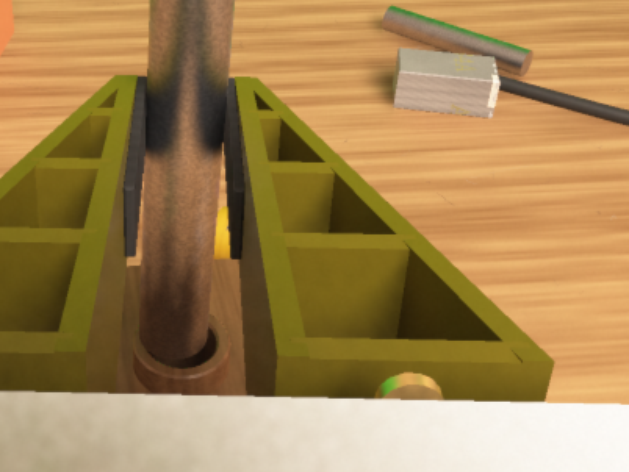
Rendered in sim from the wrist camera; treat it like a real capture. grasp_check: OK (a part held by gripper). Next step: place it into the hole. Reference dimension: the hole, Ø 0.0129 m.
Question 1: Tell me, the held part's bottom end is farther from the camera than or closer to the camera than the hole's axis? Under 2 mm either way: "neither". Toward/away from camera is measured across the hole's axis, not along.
neither
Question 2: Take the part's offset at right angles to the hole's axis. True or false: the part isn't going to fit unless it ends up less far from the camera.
False
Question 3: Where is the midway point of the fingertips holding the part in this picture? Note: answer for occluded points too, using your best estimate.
[185, 106]
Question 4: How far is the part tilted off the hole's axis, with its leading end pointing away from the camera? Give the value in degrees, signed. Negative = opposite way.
-1
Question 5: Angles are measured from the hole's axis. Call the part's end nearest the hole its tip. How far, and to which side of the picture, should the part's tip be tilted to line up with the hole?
2° to the right
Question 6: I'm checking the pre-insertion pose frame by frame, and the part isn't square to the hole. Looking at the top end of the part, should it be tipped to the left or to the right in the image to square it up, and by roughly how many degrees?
To the left, about 2°
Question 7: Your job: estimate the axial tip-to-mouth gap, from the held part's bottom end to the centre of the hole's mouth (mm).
2.5 mm
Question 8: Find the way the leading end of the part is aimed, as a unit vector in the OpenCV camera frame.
[-0.04, 0.86, 0.50]
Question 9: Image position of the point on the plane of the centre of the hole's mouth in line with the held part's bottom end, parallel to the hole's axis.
[172, 343]
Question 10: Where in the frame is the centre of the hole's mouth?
[181, 339]
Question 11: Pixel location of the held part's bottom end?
[172, 334]
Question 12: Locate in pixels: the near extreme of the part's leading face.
[172, 359]
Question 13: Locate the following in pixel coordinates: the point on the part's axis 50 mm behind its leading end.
[186, 94]
